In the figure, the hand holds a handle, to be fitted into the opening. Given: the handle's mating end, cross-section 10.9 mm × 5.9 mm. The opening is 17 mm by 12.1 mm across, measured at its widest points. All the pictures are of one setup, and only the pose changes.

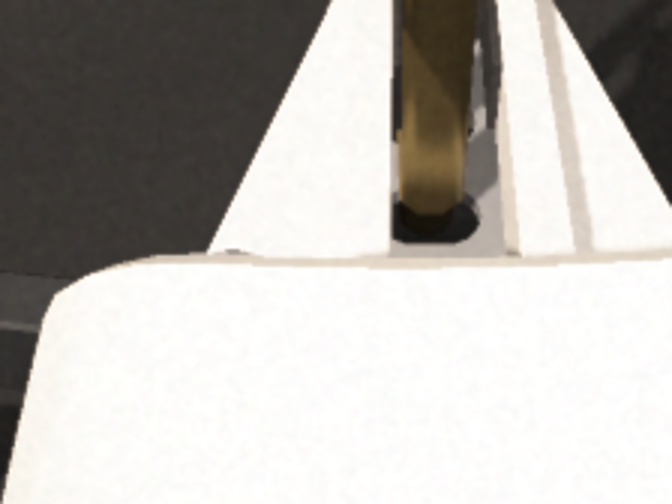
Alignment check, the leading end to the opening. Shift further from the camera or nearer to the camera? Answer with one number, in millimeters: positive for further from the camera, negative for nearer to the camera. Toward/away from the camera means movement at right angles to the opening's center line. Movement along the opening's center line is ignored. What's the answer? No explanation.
-1.8
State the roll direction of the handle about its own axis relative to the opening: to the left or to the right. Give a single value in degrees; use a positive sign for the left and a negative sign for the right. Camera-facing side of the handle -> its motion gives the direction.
0.0
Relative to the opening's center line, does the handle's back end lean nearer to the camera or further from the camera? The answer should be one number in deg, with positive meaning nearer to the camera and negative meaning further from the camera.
0.1
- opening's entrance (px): (430, 215)
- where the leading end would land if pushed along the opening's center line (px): (430, 206)
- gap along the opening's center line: 0.2 mm

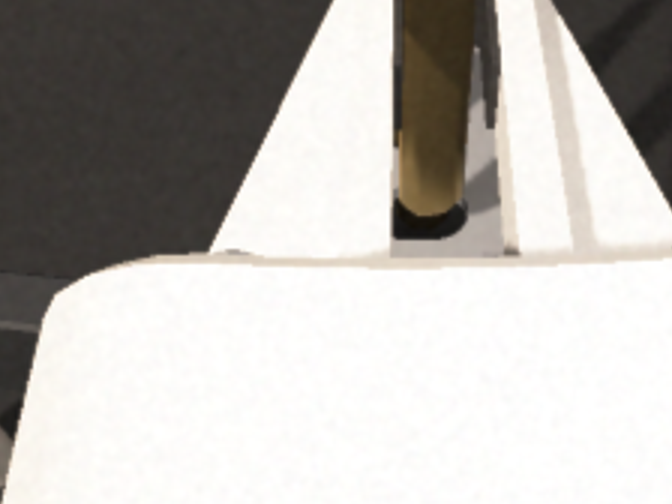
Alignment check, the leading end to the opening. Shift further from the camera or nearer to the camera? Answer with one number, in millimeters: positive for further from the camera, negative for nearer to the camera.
6.4
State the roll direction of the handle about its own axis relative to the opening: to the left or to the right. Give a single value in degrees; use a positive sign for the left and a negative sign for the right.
-12.1
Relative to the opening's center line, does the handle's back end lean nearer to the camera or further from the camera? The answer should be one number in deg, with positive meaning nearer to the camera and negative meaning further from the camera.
-0.5
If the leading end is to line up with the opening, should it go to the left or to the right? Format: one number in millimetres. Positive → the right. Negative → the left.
-1.7
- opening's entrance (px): (421, 212)
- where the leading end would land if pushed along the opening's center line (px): (431, 241)
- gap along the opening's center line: 11.1 mm

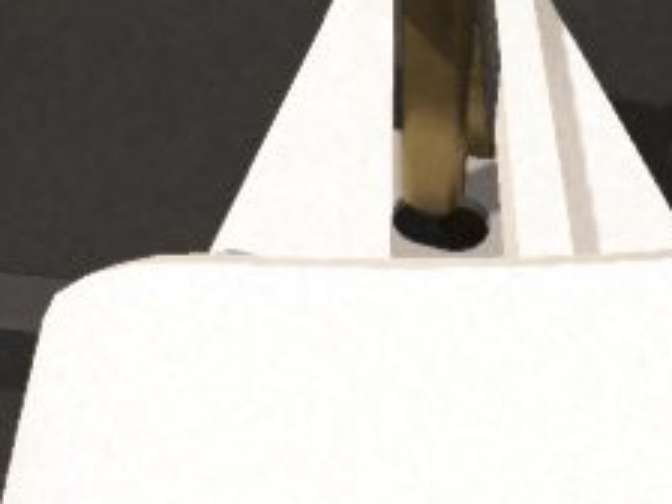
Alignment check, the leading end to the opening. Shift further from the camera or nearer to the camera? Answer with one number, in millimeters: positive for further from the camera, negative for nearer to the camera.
-0.5
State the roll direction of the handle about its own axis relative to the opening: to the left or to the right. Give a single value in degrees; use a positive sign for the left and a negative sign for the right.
0.0
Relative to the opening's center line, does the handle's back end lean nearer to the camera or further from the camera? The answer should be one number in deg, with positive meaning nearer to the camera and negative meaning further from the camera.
0.0
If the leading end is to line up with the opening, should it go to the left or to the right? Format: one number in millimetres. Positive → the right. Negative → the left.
1.7
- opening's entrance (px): (441, 219)
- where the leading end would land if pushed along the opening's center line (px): (431, 216)
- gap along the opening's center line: 3.1 mm

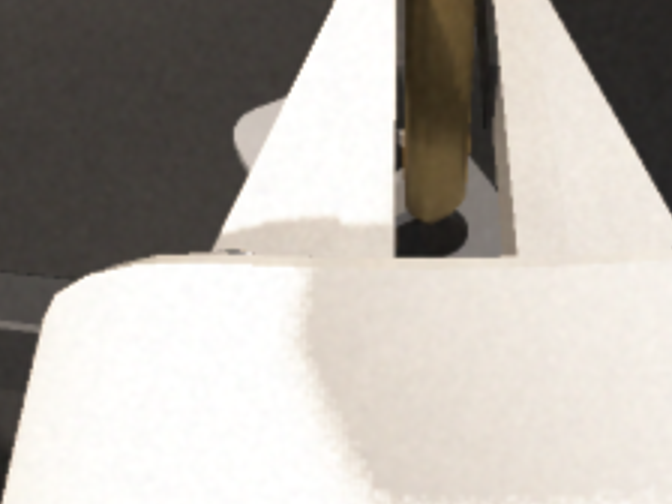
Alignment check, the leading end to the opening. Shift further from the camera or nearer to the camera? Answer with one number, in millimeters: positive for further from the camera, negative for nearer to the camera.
0.3
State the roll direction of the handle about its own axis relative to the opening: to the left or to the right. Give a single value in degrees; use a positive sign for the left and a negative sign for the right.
0.0
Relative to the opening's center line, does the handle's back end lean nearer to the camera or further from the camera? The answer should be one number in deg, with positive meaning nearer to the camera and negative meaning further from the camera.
0.2
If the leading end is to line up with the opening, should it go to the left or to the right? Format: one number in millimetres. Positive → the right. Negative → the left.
-2.4
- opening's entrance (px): (421, 235)
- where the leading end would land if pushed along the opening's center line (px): (435, 237)
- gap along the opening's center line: 7.4 mm

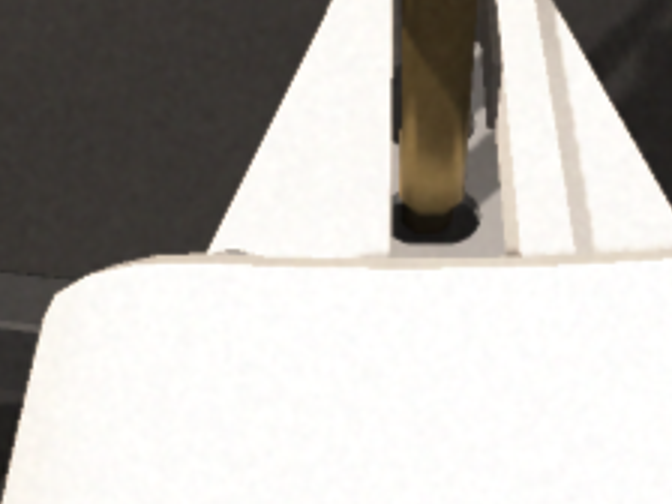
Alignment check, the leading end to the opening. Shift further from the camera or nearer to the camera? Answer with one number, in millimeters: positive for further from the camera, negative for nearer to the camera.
0.0
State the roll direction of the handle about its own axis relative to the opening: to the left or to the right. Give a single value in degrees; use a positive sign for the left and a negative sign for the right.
0.0
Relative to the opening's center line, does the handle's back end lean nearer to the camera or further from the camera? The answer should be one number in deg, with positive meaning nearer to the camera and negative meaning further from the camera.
0.0
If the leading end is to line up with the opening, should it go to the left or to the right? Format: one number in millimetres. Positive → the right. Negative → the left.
0.0
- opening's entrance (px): (431, 215)
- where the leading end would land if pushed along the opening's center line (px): (431, 215)
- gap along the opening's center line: 2.8 mm

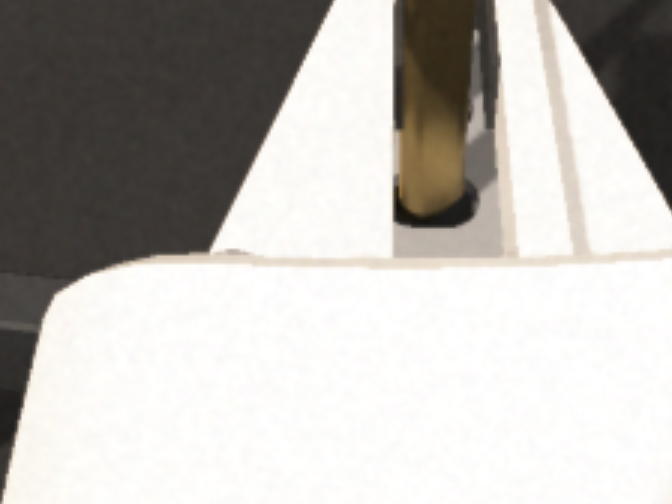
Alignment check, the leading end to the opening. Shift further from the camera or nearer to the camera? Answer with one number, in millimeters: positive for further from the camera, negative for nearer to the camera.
1.8
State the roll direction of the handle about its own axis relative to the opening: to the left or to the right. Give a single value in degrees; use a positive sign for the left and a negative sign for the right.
-19.6
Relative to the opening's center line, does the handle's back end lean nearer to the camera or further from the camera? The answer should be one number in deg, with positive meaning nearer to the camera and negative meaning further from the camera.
0.3
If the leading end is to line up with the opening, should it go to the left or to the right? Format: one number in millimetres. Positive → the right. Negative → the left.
-0.3
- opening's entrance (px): (429, 199)
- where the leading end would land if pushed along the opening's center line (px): (431, 207)
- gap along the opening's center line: 0.3 mm

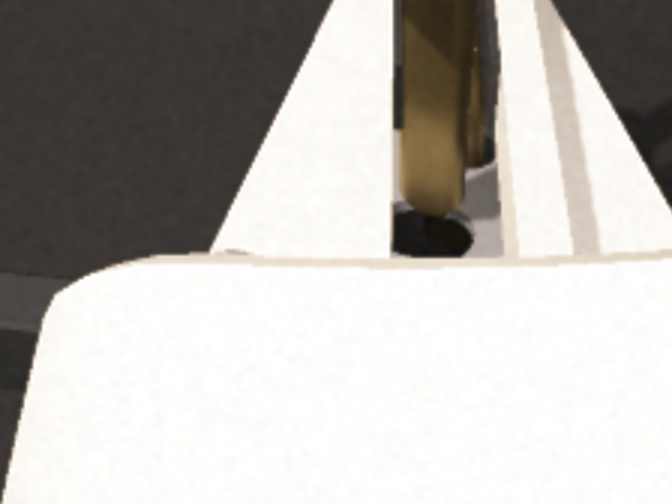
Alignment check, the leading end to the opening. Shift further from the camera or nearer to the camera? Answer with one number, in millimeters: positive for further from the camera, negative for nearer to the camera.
-1.5
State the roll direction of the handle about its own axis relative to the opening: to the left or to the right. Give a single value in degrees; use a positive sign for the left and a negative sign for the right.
0.0
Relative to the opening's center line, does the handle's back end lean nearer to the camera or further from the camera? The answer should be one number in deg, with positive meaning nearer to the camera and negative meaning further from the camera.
0.0
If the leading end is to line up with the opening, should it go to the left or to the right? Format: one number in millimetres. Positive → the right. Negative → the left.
-0.8
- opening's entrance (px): (425, 230)
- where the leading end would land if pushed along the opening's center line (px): (430, 223)
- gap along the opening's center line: 5.3 mm

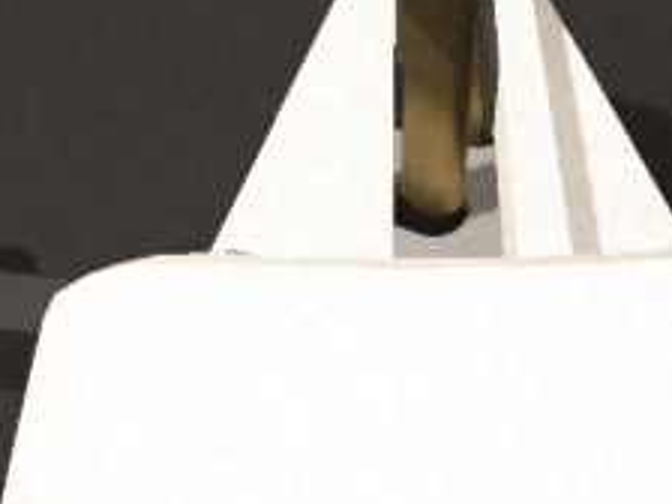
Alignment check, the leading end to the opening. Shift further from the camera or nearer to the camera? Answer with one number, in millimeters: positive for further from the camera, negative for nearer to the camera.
0.8
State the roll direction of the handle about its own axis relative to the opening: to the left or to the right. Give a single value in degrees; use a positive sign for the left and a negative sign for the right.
0.0
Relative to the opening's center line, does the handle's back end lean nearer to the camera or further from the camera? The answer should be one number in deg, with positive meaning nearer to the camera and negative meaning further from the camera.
0.0
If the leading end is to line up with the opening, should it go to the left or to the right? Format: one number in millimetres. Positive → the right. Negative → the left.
-2.0
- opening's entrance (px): (419, 203)
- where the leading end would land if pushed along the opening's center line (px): (431, 207)
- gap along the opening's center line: 0.2 mm
